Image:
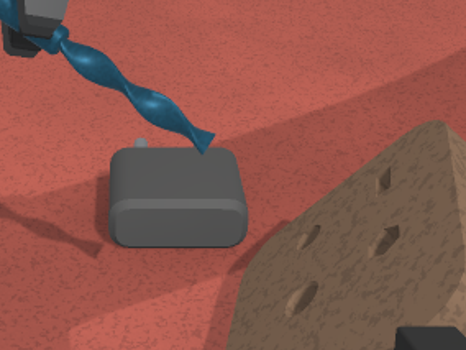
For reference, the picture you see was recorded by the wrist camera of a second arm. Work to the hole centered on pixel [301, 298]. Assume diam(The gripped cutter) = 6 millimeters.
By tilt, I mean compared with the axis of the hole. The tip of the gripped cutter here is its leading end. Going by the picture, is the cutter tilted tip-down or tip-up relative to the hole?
tip-up
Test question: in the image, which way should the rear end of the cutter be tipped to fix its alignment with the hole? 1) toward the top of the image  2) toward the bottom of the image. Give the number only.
1
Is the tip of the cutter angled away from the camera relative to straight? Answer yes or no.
no
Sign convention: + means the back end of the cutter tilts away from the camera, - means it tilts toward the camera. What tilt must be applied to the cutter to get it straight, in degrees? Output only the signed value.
-8.6
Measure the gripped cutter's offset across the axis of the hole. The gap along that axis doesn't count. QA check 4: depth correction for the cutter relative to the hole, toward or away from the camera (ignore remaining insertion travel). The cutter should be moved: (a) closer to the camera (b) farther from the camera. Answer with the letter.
b
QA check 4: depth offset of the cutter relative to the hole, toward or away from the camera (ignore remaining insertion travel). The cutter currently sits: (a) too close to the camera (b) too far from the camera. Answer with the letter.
a
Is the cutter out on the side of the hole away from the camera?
No
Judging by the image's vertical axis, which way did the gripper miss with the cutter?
Up
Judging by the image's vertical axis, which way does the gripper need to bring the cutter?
Down
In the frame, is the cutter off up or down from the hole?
up
